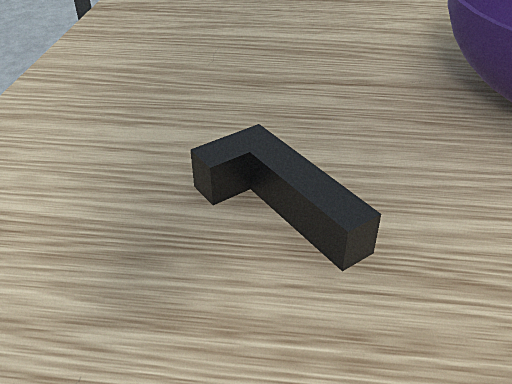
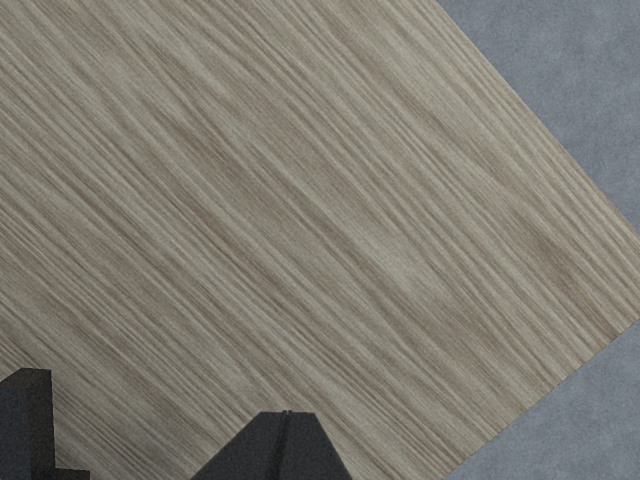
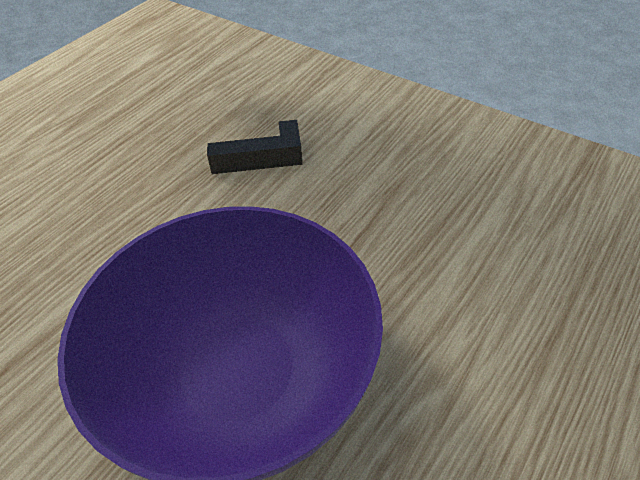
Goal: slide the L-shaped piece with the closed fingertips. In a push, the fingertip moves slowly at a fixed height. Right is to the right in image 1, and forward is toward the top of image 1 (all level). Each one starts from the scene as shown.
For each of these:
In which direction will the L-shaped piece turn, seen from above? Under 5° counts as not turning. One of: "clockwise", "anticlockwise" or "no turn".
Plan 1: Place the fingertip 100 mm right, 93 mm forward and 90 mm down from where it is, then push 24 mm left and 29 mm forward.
no turn
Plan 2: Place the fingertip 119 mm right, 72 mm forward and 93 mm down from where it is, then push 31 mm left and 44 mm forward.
no turn
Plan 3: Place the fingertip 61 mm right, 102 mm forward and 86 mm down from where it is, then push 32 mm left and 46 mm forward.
clockwise
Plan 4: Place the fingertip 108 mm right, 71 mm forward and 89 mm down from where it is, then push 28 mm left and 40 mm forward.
no turn
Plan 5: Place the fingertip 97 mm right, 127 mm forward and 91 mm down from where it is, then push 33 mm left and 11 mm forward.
clockwise
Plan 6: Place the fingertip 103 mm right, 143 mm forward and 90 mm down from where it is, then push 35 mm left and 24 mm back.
clockwise
